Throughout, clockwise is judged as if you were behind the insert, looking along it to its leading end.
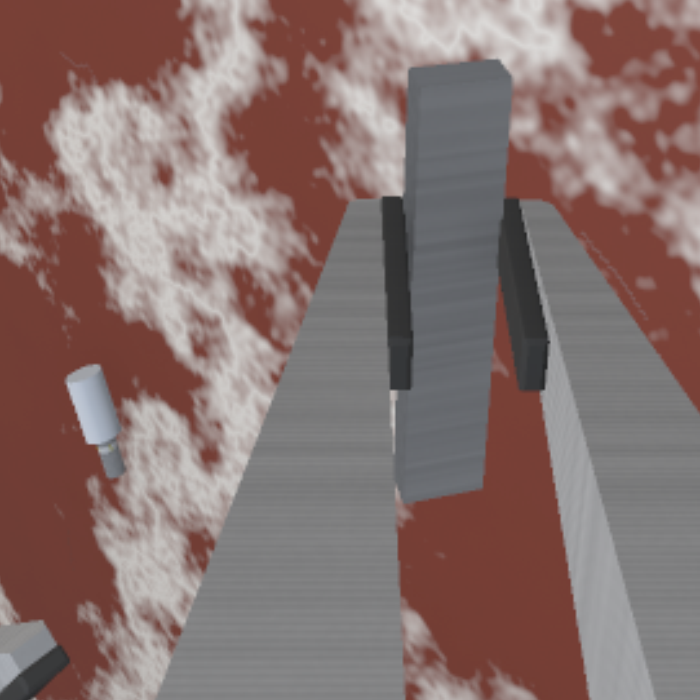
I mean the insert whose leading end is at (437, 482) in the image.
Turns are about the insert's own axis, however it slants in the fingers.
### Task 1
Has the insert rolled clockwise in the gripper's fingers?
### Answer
no

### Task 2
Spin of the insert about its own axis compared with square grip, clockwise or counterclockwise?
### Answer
counterclockwise
